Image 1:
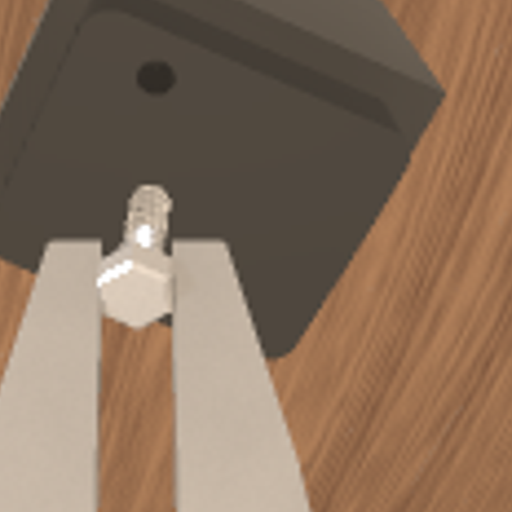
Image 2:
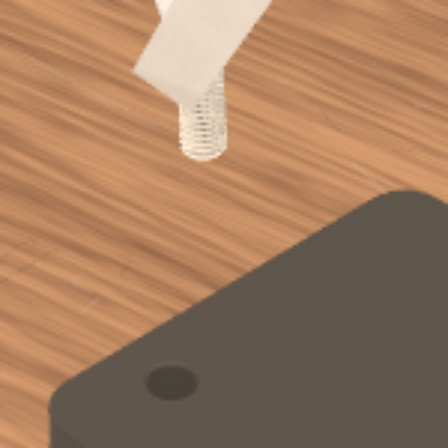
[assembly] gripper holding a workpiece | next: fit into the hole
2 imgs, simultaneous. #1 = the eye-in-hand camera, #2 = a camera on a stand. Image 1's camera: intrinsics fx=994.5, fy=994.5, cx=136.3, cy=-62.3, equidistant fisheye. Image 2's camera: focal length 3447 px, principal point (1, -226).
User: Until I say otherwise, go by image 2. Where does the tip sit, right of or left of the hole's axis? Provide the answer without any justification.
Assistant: right

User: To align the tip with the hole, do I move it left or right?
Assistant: left

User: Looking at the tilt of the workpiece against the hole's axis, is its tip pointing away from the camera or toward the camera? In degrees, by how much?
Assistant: 2.6 deg away

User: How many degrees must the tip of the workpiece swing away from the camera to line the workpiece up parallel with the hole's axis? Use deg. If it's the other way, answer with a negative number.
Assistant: -2.6

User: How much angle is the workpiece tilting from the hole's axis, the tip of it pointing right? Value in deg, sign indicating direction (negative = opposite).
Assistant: 1.9
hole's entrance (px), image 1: (155, 78)
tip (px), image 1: (150, 201)
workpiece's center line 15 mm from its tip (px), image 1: (142, 249)
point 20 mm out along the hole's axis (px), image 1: (154, 120)
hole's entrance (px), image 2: (171, 380)
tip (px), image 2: (203, 145)
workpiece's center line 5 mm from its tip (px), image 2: (202, 114)
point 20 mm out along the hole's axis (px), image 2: (170, 261)
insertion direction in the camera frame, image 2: [0.03, 0.86, 0.52]
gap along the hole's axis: 40.1 mm
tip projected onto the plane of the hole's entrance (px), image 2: (205, 391)
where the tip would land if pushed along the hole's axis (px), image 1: (154, 102)
